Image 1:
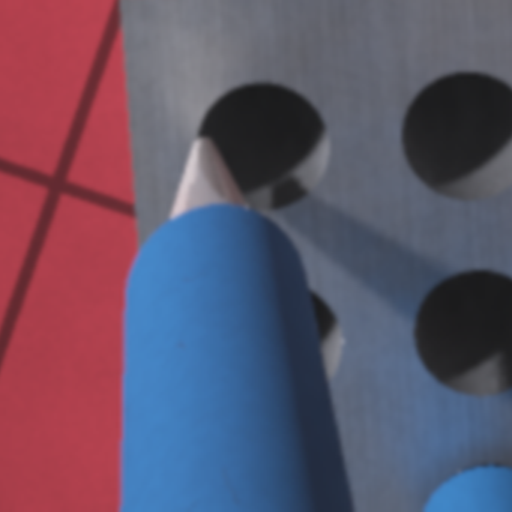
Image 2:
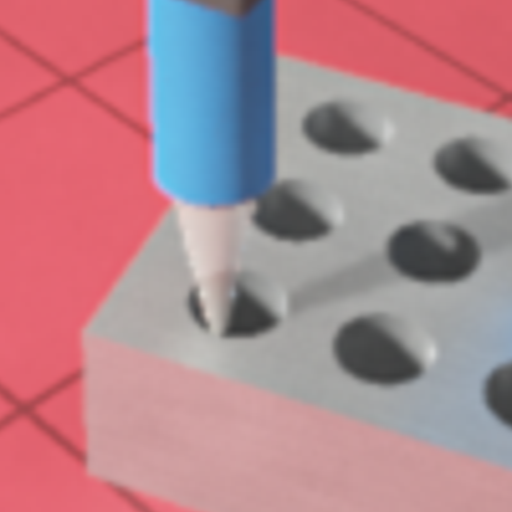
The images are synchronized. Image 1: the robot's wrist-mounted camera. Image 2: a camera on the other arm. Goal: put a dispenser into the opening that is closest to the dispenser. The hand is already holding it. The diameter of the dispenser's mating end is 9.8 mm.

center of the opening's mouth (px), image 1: x=262, y=146
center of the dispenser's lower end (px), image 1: x=203, y=148
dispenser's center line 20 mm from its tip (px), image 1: x=215, y=283
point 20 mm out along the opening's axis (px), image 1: x=257, y=307
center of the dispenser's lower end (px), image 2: x=218, y=329
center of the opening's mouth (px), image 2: x=237, y=303
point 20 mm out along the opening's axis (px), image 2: x=243, y=175
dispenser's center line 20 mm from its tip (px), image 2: x=215, y=185
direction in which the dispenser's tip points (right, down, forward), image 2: [-0.03, 0.84, 0.54]
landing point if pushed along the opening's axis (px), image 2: x=217, y=331
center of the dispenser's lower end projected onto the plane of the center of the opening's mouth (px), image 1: x=203, y=146
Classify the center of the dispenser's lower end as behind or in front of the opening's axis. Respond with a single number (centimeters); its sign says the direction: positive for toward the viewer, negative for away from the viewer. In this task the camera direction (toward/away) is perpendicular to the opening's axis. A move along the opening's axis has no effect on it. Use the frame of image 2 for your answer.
+0.5
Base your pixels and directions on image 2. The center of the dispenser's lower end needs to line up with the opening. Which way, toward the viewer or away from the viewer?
away
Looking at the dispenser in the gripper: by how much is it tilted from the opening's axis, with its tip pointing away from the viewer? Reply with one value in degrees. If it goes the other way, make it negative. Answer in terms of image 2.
-8
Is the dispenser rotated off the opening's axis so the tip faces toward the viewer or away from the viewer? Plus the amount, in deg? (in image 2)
8° toward
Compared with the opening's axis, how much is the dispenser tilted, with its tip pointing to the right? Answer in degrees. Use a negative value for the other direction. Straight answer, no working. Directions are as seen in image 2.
+2
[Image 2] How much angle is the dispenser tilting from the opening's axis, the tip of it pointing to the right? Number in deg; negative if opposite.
+2
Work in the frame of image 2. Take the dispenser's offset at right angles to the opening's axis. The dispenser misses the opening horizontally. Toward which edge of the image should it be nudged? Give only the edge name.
right
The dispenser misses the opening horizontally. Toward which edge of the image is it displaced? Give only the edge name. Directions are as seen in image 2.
left
